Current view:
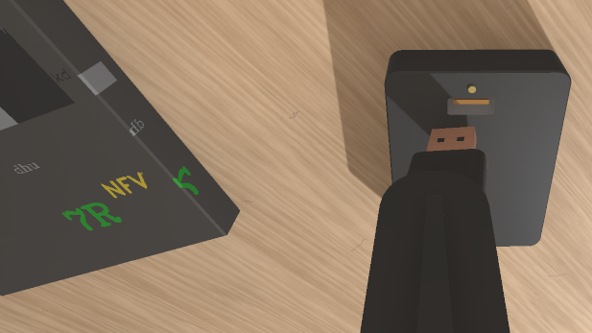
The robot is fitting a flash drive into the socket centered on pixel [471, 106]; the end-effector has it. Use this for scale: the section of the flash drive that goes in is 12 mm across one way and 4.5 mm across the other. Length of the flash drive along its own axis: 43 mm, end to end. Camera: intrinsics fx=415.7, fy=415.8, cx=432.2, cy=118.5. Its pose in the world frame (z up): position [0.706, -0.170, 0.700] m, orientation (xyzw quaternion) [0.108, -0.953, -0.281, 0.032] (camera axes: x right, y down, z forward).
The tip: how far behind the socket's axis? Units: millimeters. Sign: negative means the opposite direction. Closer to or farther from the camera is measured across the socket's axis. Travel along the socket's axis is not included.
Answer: 7.7
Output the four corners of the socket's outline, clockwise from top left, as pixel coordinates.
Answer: (447, 98), (495, 98), (493, 114), (447, 114)
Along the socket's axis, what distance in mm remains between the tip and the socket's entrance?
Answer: 1.0 mm
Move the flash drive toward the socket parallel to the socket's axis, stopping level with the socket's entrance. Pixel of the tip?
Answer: (454, 132)
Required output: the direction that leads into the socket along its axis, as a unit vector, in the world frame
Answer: [0.00, 0.00, -1.00]
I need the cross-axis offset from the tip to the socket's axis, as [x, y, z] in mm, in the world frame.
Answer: [-2.4, -9.1, 0.0]
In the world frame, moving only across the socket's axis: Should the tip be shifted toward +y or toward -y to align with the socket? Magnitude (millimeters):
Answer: -y, 9.1 mm
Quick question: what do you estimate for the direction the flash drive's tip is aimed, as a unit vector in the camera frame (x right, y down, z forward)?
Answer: [0.15, -0.55, 0.82]
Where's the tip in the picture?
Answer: (454, 134)
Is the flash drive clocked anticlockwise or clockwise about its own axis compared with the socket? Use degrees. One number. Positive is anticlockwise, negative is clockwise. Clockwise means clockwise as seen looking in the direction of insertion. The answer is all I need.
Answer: 10
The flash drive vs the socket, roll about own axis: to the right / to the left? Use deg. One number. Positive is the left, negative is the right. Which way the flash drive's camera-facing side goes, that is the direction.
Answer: 10
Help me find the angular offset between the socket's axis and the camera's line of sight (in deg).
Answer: 32 degrees
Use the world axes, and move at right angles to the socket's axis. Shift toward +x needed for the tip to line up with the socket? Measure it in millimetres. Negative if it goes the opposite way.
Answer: -2.4
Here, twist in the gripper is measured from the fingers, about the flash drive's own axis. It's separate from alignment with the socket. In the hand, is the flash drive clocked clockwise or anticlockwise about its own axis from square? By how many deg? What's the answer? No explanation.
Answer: Anticlockwise, 10 degrees
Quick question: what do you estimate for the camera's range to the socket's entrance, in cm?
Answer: 11.2 cm
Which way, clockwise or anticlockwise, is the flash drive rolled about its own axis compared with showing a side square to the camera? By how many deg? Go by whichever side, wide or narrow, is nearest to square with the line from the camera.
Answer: Anticlockwise, 17 degrees
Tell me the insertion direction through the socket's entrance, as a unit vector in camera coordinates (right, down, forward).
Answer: [0.00, -0.54, 0.84]
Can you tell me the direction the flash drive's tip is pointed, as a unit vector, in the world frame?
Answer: [-0.14, -0.05, -0.99]
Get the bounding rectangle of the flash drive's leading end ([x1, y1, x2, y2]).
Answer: [431, 125, 476, 141]
